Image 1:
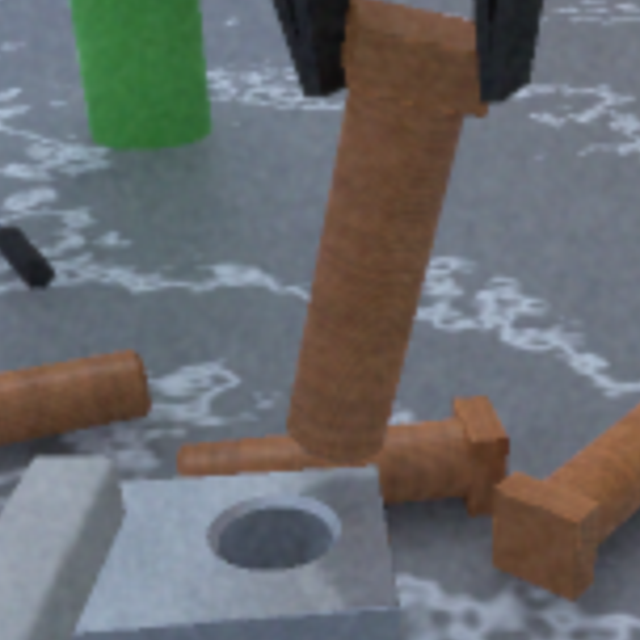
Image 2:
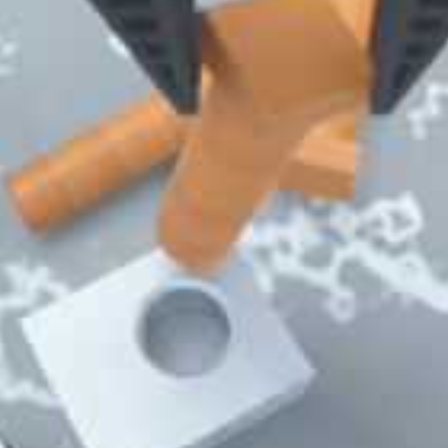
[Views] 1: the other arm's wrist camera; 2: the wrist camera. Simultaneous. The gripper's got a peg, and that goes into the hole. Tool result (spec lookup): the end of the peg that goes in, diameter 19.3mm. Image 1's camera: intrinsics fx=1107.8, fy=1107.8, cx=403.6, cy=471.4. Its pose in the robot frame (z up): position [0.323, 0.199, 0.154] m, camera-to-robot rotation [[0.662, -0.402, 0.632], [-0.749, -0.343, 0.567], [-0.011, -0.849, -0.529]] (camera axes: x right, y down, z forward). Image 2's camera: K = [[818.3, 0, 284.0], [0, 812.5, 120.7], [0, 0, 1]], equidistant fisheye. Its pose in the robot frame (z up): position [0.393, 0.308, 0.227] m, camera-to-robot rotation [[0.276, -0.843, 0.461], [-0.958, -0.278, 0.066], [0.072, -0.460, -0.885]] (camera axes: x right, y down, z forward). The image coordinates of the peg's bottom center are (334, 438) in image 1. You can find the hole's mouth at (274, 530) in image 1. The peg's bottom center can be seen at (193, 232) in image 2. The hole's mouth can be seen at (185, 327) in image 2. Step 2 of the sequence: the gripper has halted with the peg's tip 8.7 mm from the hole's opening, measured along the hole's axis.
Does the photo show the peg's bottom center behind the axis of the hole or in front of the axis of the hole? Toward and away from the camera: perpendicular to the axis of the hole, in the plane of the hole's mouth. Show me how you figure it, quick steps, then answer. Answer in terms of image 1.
Image 1: bottom at (334, 438), hole at (274, 530)
Image 2: bottom at (193, 232), hole at (185, 327)
Let g be the gap along the axis, d the offset away from image 1's camera, and s the offset to the right in image 1
s ≈ 12.4 mm
In image 1 it looks 16.6 mm out along the axis: 0.82 g + 0.57 d - 0.02 s = 16.6
In image 2 it looks 21.8 mm out along the axis: 0.23 g + 0.92 d + 0.32 s = 21.8
Solving: g = 8.6 mm, d = 17.2 mm
=> behind

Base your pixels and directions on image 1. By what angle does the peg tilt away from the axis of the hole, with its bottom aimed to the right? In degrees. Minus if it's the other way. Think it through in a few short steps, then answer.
Bottom at (334, 438)
50 mm back along its center line: (386, 196)
If it were straight, that would be at (321, 185)
The difference has a component of 63.7 px to the right
At about 5.88 px/mm, that's 63.7 / 5.88 = 10.8 mm
Its upper end leans asin(10.8 / 50) = 12° that way, so its bottom points to the left
=> -12

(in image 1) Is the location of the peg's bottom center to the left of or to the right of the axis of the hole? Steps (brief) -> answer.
Bottom at (334, 438), hole at (274, 530)
Gap along the axis ≈ 8.7 mm
Pushed straight in, it lands at (336, 476)
Its miss has a component of 65.0 px to the right
Scale that way ≈ 5.25 px/mm
Offset = 65.0 / 5.25 = 12.4 mm
=> right

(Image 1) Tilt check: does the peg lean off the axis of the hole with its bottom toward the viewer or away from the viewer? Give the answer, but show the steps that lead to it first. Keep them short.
If it were straight, the peg would be seen about 60° from end-on
It's seen about 57° from end-on
Its upper end leans 60 - 57 = 3° toward the viewer, so its bottom points away from the viewer
=> away
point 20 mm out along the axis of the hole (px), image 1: (266, 436)
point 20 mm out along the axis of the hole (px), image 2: (181, 306)
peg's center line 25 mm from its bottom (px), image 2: (217, 187)
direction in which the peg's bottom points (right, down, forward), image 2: [-0.29, 0.49, 0.82]
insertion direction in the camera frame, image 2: [-0.07, 0.46, 0.88]
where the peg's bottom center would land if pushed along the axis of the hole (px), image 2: (194, 243)

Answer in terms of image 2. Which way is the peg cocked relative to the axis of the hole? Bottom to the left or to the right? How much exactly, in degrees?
13 degrees left

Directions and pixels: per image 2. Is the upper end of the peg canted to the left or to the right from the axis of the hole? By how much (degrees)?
13 degrees right
